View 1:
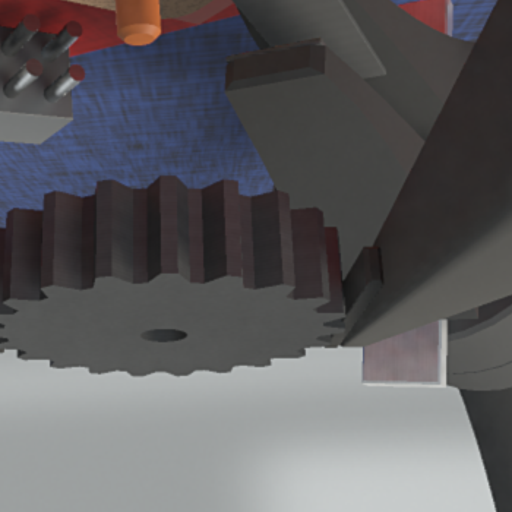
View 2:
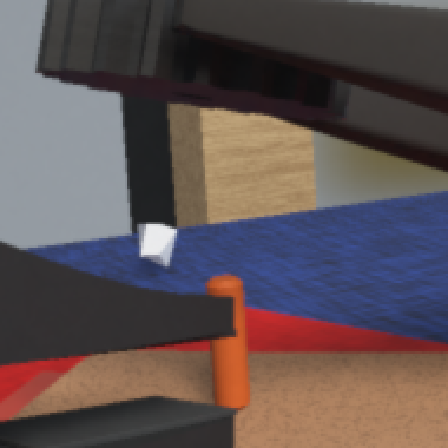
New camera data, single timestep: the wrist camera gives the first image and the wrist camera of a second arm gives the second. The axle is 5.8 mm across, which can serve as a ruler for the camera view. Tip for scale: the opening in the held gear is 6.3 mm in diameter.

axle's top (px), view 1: (139, 39)
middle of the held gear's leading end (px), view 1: (162, 255)
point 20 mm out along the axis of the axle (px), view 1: (148, 188)
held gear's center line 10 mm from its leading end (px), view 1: (163, 326)
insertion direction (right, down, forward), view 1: [-0.06, -1.00, 0.06]
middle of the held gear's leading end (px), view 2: (191, 96)
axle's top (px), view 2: (223, 278)
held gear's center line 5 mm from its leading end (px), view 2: (196, 63)
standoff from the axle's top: 28 mm
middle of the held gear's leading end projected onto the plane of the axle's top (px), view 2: (204, 282)
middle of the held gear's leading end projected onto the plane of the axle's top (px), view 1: (149, 48)
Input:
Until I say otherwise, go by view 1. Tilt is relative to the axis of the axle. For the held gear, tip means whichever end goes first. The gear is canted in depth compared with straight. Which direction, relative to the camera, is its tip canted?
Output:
Away from the camera
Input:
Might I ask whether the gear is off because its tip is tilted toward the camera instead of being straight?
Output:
No
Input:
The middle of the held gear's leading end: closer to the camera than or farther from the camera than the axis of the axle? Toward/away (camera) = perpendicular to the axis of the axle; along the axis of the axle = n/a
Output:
farther
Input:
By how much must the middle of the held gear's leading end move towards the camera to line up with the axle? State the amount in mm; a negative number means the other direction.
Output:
+4
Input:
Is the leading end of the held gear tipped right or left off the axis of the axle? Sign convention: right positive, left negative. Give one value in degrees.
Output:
+3
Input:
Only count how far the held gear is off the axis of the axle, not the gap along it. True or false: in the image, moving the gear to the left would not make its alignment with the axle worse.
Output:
True
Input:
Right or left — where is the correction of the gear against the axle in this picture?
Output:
Left
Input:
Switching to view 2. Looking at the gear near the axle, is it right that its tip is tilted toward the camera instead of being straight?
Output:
Yes
